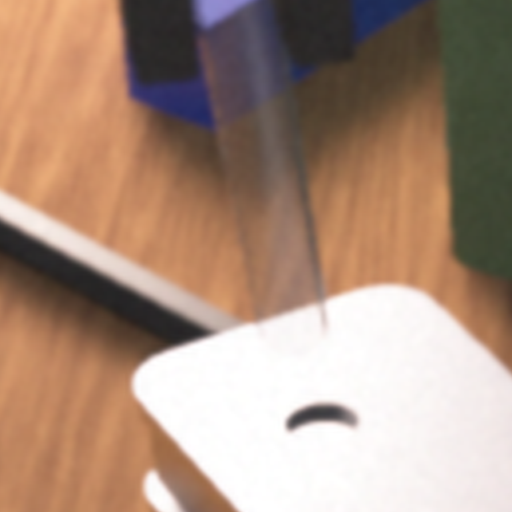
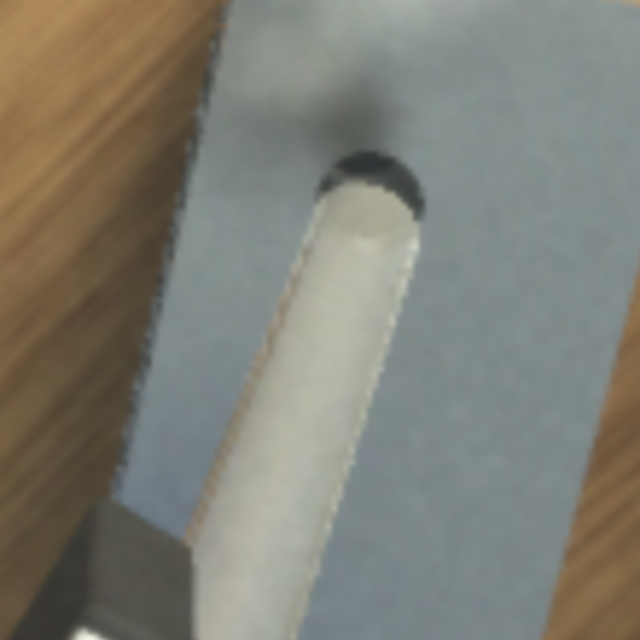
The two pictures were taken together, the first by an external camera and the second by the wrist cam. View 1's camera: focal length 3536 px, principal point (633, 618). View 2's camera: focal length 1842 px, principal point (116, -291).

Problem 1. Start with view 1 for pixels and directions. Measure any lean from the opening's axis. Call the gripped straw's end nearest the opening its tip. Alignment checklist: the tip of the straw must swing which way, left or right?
left
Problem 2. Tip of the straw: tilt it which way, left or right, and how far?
3° to the left
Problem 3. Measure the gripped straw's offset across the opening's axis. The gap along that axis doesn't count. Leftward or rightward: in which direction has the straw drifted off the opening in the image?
Leftward
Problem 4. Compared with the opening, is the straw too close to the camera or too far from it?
Too far
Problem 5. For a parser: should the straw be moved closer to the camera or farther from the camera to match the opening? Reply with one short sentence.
It should be moved closer to the camera.
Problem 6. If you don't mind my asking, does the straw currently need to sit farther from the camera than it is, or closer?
closer
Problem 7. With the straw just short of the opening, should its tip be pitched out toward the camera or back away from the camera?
Out toward the camera
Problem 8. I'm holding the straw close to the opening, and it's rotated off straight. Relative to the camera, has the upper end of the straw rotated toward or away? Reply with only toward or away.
toward
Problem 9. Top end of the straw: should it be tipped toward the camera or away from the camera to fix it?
away
